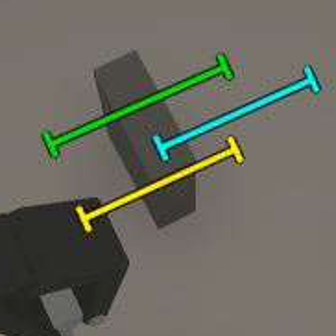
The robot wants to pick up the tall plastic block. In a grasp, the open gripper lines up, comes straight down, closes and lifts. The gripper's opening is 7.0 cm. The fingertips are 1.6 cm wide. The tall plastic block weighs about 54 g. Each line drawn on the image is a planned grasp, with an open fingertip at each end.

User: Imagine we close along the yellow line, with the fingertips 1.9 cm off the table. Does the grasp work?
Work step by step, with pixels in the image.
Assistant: Open fingertips: (83, 218) and (235, 149)
Way in: clear.
The fingers overlap it by 4.9 cm from their tips.
Width at the pads: 1.7 cm
Once gripped, the pads press on it head-on.
Weight: about 54 g
Center of mass: (147, 146), 1.2 cm horizontally from the middle of where it's gripped
The pads can hold that.
Answer: Yes.
